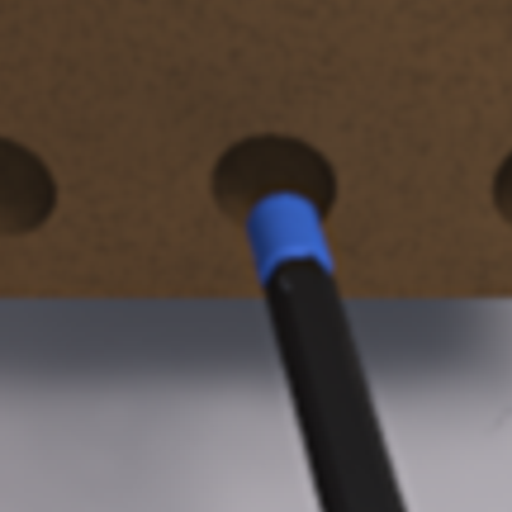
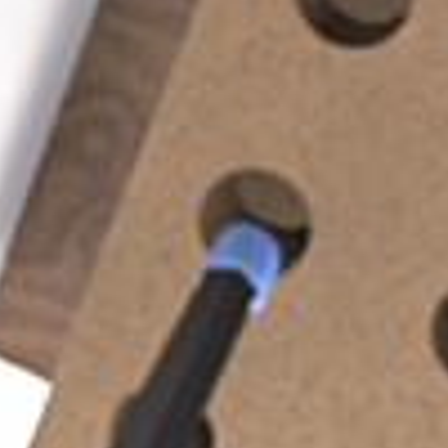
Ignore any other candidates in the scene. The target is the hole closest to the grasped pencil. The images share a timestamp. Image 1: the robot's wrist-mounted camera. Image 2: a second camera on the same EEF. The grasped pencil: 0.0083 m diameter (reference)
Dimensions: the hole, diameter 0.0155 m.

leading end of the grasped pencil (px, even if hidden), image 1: (280, 219)
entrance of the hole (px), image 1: (274, 187)
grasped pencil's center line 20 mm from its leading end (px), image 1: (311, 328)
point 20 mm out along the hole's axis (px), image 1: (267, 296)
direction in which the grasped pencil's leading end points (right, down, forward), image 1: [-0.21, -0.72, 0.67]
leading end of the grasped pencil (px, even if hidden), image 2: (248, 250)
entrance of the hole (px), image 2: (254, 225)
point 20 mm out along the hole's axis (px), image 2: (227, 265)
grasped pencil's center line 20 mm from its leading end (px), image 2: (211, 325)
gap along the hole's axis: 8 mm
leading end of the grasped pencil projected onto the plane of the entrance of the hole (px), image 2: (258, 235)
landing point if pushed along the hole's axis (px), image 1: (282, 180)
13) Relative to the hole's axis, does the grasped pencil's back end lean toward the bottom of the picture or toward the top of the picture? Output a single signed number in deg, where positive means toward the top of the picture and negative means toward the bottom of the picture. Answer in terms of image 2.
-12
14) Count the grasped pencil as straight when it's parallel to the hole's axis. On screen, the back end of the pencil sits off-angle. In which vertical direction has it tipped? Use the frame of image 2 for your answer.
Down
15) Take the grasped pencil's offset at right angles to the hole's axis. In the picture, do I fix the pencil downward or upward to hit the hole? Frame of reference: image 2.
Fix it upward in the picture.
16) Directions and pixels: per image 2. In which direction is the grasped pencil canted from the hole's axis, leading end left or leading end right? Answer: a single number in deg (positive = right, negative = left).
+3
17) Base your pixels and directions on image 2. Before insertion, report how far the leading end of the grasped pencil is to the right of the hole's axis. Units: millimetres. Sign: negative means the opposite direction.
+1
